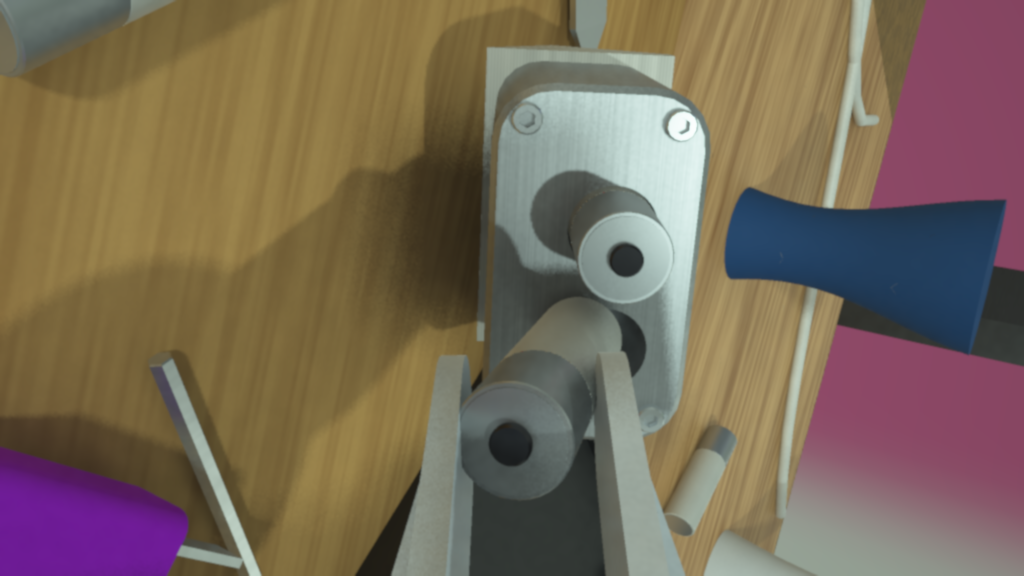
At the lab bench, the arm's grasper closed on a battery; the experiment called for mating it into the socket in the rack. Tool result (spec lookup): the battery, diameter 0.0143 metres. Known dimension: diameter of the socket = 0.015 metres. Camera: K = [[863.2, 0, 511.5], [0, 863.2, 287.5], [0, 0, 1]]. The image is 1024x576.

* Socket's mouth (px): [602, 349]
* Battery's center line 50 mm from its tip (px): [512, 442]
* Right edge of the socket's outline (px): [645, 339]
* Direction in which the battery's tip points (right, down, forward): [0.23, -0.18, 0.96]
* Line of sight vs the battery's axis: 16°
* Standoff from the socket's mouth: 1.9 mm
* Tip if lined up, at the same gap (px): [604, 354]
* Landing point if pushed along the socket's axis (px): [578, 333]

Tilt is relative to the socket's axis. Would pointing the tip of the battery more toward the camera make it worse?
No

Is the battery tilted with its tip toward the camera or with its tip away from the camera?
It's tilted 11° with its tip away from the camera.

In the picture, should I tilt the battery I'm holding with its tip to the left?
Yes

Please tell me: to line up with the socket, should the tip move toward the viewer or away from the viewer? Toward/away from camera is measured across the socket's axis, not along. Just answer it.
Away

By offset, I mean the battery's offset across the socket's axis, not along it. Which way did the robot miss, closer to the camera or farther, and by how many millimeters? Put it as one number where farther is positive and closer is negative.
-3.9 mm
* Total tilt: 16°
